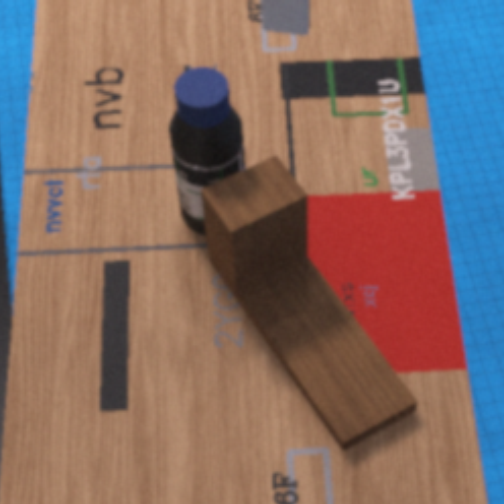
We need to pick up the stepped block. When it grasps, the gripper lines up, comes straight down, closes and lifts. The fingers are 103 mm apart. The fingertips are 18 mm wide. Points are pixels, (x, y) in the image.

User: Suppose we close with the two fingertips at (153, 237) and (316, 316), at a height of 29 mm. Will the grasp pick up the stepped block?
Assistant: No
